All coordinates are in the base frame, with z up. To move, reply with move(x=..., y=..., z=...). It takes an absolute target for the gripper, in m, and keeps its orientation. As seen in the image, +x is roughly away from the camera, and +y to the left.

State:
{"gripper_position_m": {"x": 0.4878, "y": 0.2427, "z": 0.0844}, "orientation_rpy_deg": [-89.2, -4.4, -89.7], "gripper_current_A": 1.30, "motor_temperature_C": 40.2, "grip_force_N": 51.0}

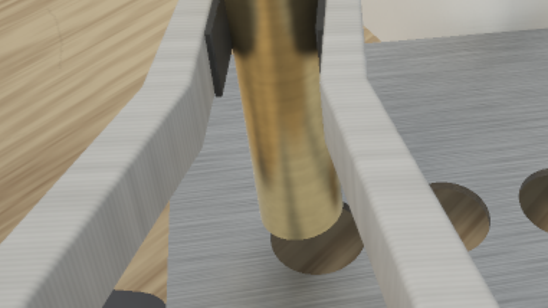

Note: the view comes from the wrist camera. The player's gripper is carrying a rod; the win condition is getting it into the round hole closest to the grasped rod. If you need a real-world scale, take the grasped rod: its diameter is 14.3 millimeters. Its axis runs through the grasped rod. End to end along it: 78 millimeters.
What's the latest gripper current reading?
1.30 A
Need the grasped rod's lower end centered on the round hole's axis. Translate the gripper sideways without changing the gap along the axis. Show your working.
Now at {"x": 0.4878, "y": 0.2427, "z": 0.0844}
Move by {"x": 0.0015, "y": -0.0027, "z": 0.0000}
x: 0.4878 + 0.0015 = 0.4893
y: 0.2427 - 0.0027 = 0.2400
z: 0.0844 + 0.0000 = 0.0844
Final answer: move(x=0.4893, y=0.2400, z=0.0844)
